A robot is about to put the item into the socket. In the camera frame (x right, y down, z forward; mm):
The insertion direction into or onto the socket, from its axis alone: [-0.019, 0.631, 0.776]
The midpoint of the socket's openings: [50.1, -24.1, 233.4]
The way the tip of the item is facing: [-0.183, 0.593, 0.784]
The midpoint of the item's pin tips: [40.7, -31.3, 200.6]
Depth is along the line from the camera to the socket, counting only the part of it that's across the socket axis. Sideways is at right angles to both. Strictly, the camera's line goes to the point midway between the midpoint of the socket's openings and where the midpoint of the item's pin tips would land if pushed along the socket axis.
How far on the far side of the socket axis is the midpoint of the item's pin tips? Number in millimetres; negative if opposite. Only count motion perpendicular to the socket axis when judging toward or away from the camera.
-17
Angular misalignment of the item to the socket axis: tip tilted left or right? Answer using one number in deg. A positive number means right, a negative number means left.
-10
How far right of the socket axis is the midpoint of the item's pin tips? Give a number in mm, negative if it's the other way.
-5
